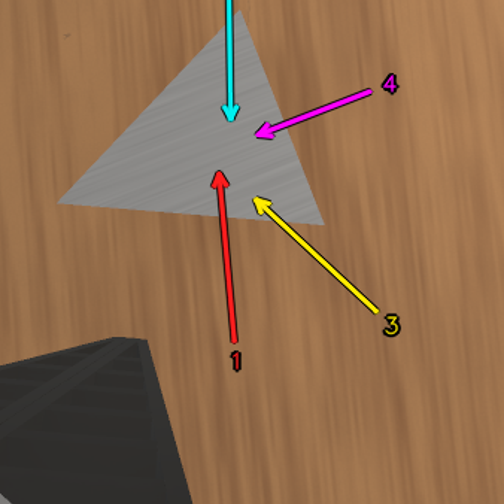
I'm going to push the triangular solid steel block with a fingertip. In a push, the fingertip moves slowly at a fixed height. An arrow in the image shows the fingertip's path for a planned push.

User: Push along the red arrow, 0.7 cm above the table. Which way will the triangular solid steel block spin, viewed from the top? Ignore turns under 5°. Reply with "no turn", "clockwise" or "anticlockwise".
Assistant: no turn
